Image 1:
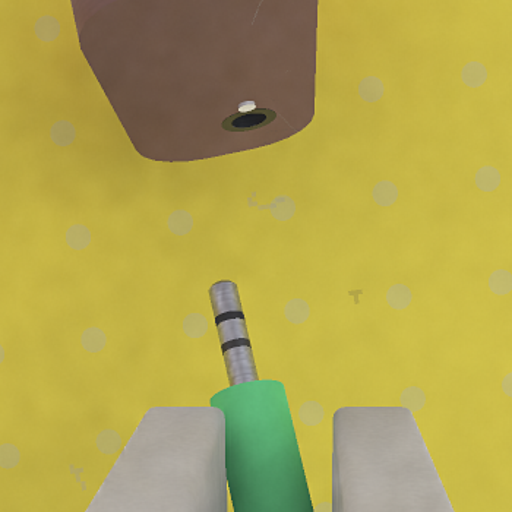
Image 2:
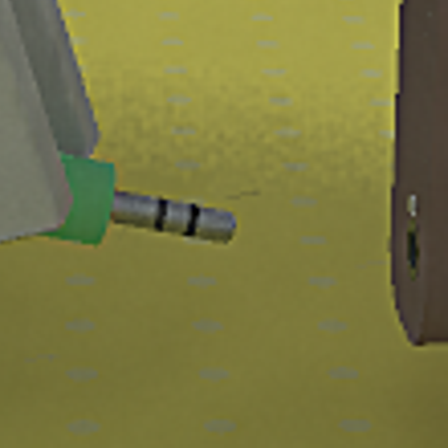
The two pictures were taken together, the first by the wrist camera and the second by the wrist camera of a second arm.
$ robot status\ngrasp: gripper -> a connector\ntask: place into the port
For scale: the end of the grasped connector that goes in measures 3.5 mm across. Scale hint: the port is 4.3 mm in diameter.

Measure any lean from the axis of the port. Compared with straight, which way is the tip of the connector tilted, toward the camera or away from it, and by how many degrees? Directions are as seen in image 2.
Away from the camera, 6.2°
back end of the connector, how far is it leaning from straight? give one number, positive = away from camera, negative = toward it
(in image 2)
-6.2°
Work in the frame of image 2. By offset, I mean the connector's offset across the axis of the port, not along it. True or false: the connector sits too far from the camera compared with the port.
True
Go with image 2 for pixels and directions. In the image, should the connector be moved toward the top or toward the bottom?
Bottom
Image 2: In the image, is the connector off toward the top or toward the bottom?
Top
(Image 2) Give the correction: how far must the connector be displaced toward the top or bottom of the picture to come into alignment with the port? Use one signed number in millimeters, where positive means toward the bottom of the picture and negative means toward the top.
+2.5 mm
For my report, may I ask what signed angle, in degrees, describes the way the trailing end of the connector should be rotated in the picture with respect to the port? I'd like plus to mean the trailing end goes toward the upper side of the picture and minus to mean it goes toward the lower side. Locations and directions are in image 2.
-11.3°
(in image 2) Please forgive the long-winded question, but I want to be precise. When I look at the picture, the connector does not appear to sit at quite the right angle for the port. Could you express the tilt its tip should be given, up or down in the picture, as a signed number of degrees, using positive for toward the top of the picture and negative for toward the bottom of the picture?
+11.3°
